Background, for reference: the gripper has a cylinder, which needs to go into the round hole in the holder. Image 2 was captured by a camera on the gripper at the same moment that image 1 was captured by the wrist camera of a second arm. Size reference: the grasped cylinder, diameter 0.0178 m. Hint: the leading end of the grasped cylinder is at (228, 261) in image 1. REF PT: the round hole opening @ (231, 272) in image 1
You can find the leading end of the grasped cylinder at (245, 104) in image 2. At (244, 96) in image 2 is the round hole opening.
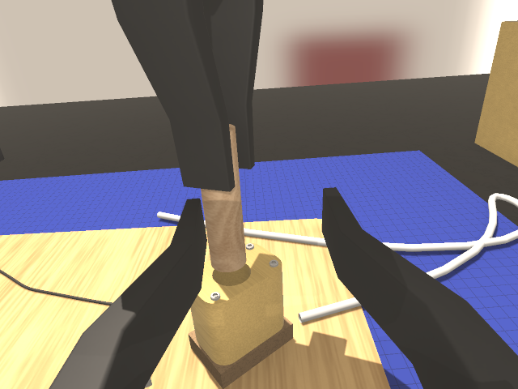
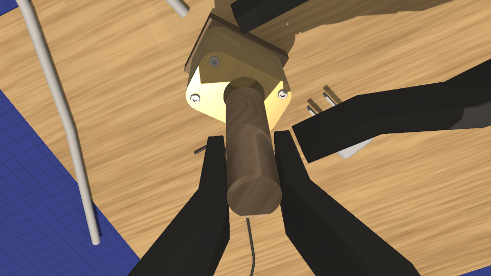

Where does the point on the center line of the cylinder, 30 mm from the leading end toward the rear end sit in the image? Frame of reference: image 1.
(222, 209)

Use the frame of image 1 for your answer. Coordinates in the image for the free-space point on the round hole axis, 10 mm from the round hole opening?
(229, 256)

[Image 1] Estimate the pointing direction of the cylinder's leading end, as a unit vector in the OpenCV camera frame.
[0.05, 0.89, 0.45]

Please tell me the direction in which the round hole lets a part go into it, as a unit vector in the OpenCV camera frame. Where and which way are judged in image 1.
[0.06, 0.89, 0.45]

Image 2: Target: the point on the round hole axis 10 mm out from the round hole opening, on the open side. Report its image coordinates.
(245, 105)

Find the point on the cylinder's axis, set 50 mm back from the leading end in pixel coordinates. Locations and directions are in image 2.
(251, 165)

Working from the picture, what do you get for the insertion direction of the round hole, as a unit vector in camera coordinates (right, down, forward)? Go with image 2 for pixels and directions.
[-0.05, -0.50, 0.86]

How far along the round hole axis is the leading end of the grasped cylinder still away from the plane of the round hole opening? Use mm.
7.3 mm

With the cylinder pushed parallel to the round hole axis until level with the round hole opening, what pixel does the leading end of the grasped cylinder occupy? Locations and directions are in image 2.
(244, 98)

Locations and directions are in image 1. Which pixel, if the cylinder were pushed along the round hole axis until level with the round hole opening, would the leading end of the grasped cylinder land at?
(230, 272)

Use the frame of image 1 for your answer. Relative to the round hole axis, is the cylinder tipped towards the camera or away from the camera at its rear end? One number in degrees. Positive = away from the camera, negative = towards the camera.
0.2

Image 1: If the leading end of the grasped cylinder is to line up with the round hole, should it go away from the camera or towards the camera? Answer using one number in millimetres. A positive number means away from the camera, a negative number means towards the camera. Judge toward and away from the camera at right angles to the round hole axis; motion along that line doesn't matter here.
-0.4
